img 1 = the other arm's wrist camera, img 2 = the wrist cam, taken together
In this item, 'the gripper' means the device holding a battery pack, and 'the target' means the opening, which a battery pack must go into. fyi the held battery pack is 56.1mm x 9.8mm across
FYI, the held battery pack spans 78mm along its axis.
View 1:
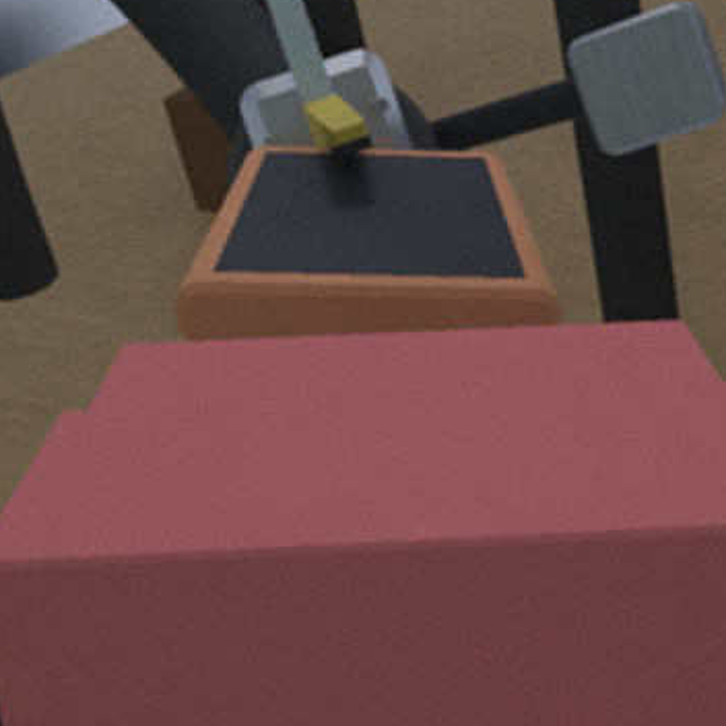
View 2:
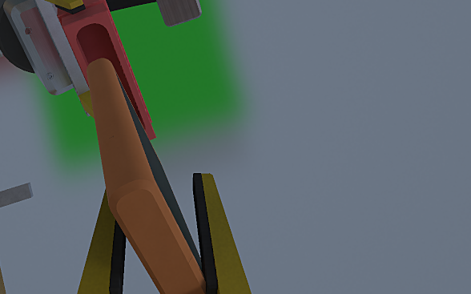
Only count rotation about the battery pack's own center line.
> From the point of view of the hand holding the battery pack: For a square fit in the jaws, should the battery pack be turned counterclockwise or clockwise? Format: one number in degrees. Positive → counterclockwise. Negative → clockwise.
-21

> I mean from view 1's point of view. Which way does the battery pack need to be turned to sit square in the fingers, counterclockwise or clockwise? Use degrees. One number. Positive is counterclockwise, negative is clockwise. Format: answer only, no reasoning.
+21

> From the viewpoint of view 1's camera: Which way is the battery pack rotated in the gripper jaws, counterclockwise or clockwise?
clockwise

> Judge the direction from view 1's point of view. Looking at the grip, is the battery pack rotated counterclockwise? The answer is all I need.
no
